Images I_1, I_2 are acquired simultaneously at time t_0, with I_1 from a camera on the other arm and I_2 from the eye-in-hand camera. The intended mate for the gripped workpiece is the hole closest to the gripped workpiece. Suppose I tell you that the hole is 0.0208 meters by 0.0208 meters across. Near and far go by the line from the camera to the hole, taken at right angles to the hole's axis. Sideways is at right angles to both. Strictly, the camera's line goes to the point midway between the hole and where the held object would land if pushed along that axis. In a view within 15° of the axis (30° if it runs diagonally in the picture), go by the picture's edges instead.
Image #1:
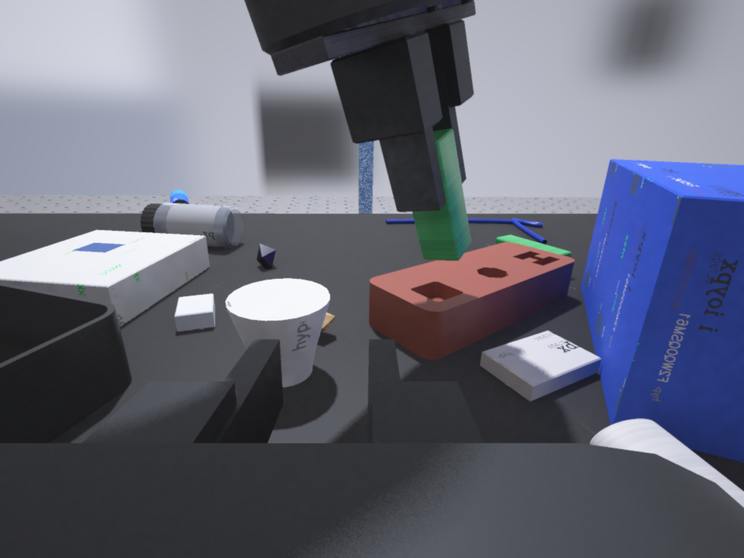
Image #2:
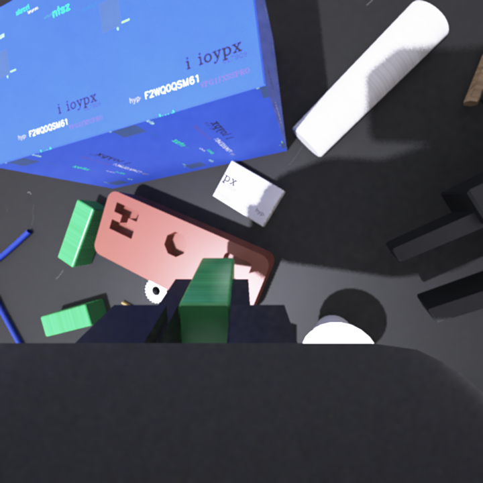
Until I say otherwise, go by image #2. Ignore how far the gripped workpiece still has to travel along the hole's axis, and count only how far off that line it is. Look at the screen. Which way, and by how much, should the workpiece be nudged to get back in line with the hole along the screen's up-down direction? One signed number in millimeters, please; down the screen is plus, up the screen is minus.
+3.9 mm
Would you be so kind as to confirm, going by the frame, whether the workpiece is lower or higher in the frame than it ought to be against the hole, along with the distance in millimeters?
Higher, 3.9 mm
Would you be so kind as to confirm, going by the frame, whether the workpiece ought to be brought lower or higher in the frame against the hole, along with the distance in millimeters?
Lower, 3.9 mm
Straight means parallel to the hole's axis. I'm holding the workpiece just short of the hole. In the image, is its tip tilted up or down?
Up
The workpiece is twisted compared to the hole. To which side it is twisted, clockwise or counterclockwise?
Counterclockwise
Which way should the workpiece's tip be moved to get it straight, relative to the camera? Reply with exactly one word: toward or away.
toward
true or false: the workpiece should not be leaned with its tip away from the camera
true
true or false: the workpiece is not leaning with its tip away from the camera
false
